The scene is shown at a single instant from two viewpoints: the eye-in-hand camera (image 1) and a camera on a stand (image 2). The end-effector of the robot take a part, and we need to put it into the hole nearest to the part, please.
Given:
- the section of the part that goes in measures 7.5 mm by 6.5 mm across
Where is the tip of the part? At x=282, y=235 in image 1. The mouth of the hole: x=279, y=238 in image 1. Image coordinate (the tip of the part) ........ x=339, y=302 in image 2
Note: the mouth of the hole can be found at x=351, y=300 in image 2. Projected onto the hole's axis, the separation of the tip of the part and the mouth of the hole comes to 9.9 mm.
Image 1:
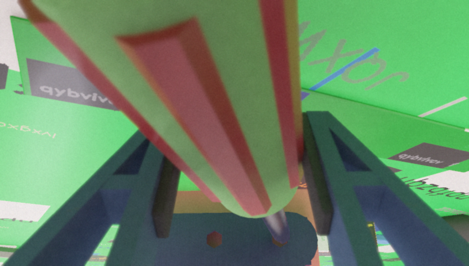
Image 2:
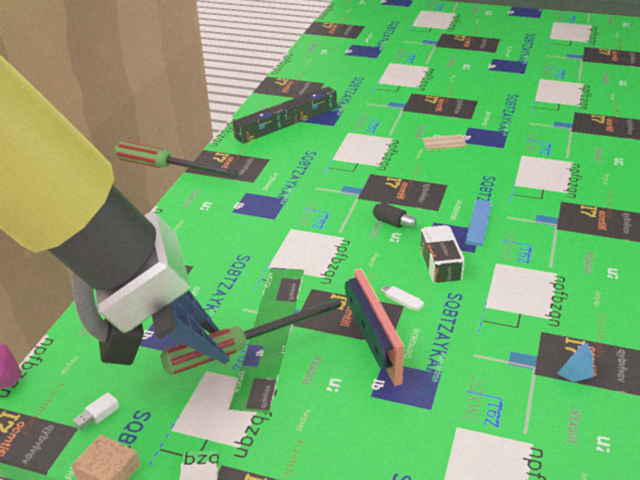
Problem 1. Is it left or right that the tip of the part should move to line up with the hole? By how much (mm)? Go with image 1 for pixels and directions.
left, 0.1 mm
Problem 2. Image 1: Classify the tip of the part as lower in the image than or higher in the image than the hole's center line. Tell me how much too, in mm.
lower, 0.2 mm
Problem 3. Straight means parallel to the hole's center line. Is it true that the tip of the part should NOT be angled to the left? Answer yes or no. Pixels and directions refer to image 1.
no
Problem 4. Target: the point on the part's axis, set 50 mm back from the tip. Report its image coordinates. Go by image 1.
x=271, y=210
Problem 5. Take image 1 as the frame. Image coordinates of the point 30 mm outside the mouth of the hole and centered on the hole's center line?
x=287, y=226
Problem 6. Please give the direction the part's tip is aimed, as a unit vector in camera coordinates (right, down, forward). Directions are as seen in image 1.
[0.17, 0.42, 0.89]
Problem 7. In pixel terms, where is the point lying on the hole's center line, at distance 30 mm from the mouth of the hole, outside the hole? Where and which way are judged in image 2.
x=315, y=308
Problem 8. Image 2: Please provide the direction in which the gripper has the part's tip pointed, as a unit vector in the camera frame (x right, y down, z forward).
[0.90, -0.28, 0.34]
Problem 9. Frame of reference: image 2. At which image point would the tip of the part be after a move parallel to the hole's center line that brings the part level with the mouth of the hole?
x=351, y=300
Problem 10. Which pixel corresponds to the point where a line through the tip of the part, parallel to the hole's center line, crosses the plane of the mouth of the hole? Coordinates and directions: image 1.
x=280, y=238
